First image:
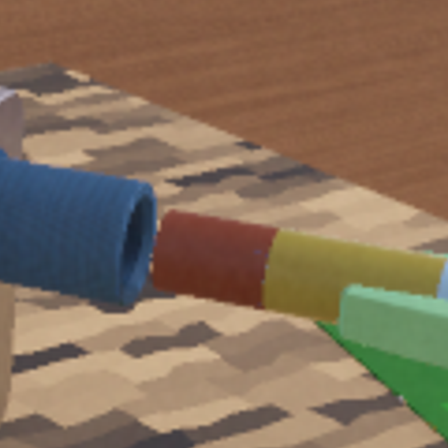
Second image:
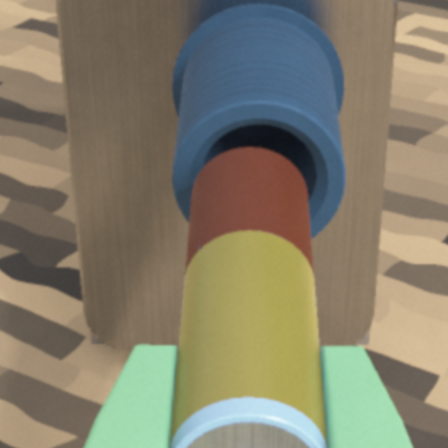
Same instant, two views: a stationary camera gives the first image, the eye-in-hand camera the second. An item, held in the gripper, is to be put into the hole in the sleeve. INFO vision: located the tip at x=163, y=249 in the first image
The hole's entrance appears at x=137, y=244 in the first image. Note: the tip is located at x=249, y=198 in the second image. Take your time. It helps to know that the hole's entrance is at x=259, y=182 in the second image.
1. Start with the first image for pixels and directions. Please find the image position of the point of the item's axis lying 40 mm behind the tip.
x=341, y=282

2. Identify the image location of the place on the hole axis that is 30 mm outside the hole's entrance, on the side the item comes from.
x=268, y=268

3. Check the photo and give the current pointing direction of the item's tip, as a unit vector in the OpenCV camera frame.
[-0.93, -0.18, 0.33]

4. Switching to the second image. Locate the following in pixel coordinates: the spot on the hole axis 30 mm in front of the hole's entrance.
x=259, y=282

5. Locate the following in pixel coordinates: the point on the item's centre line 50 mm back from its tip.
x=248, y=396

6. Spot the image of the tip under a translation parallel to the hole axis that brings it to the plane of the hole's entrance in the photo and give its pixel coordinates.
x=249, y=179

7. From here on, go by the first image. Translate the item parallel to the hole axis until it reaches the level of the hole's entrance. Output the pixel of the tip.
x=135, y=244

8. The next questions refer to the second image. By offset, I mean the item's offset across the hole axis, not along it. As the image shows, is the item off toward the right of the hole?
No

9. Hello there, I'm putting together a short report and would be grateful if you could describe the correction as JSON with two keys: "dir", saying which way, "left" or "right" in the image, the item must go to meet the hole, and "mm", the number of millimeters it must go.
{"dir": "right", "mm": 1.5}

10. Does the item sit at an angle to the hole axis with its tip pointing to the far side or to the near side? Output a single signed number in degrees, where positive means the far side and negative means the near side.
0

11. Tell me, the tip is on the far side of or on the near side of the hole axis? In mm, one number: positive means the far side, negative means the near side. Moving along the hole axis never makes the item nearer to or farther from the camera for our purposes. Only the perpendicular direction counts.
-0.5
